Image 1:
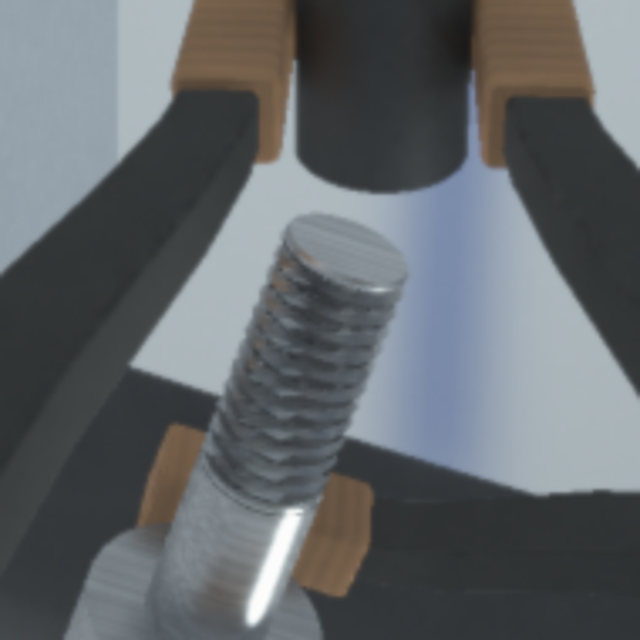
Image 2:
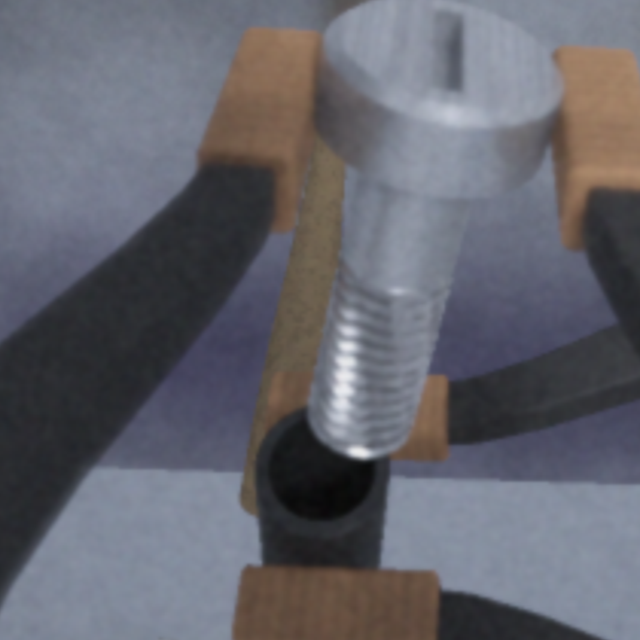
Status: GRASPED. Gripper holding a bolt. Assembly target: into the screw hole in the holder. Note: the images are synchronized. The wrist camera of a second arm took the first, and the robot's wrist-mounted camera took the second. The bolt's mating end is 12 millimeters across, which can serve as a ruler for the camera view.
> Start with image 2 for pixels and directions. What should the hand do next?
Swing the bolt's tail end 8° left and 19° closer to the camera, pivoting on its tip. Shift the bolt 4 mm left and 2 mm closer to the camera. Then push it straight in.
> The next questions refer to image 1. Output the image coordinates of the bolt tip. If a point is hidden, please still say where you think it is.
(349, 246)
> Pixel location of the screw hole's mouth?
(381, 151)
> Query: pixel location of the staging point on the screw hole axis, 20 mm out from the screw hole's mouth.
(377, 344)
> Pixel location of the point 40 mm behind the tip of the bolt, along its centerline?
(200, 627)
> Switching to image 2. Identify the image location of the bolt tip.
(359, 417)
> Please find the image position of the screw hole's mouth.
(322, 466)
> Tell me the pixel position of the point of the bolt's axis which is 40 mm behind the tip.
(432, 111)
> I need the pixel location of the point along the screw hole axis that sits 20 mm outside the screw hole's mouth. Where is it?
(323, 382)
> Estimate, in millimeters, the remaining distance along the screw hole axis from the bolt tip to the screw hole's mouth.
7 mm
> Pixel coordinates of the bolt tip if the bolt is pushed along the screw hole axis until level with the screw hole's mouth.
(358, 446)
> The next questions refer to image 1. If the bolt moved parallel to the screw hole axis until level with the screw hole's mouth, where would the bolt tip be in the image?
(349, 172)
